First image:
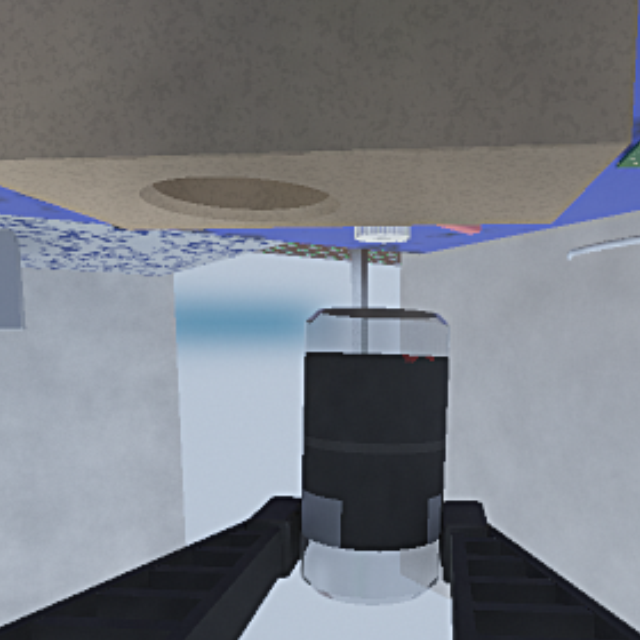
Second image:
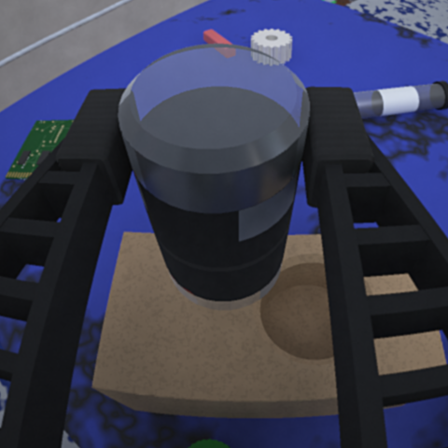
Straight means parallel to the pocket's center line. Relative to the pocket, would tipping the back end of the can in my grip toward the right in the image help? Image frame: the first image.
Yes

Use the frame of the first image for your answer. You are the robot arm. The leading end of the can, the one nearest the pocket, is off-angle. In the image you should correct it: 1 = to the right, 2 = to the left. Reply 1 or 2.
2

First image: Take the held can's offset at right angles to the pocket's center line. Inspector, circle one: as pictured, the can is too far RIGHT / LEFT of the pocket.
Right

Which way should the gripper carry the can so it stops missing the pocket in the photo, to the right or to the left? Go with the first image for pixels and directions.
It should carry it to the left.

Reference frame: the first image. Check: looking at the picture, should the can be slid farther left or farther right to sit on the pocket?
Farther left

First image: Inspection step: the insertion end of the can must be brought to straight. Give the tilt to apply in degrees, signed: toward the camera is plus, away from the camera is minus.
3°

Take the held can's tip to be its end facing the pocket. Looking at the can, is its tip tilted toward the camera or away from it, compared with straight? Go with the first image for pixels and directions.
away

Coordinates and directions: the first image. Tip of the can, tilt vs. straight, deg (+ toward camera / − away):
-3°
